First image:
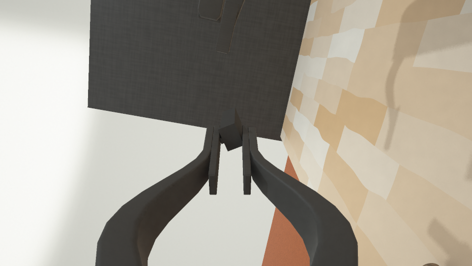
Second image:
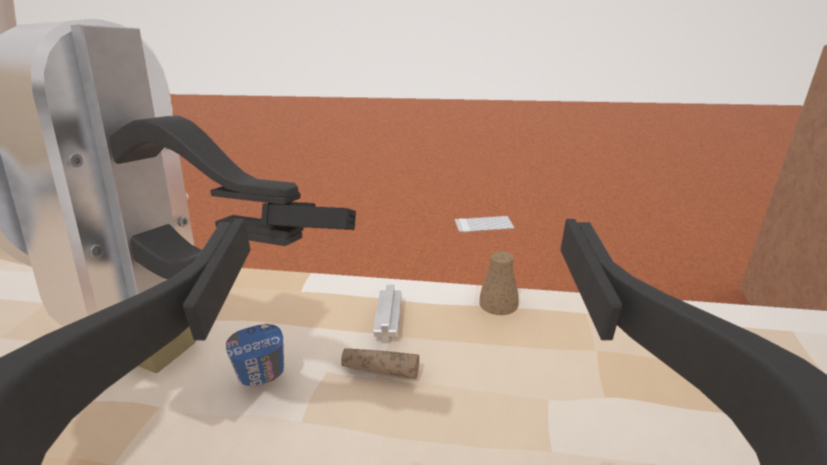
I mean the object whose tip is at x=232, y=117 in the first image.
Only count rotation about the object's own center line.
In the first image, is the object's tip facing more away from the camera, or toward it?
Away
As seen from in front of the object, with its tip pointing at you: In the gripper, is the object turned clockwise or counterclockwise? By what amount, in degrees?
Clockwise, 22 deg
